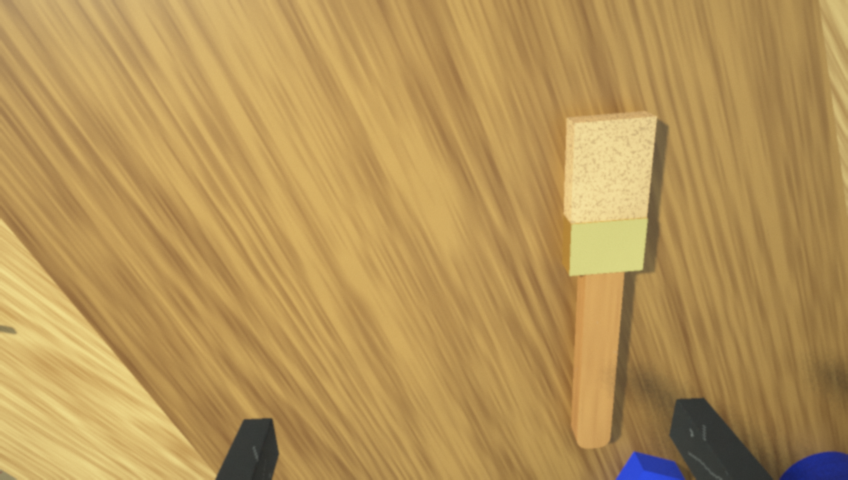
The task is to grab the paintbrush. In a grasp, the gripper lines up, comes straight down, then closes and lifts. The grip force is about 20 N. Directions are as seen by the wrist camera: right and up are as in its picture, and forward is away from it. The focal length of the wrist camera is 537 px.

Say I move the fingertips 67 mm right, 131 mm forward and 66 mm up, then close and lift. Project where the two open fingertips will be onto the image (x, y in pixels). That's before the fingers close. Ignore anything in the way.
[509, 177] and [686, 170]

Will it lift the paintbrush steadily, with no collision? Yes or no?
Yes

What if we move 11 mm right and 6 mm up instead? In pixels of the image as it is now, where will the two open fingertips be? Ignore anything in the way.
[333, 404] and [729, 386]

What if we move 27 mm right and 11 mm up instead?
[415, 378] and [809, 360]

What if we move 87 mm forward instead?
[343, 347] and [560, 337]

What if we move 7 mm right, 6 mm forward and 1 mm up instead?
[320, 420] and [693, 403]
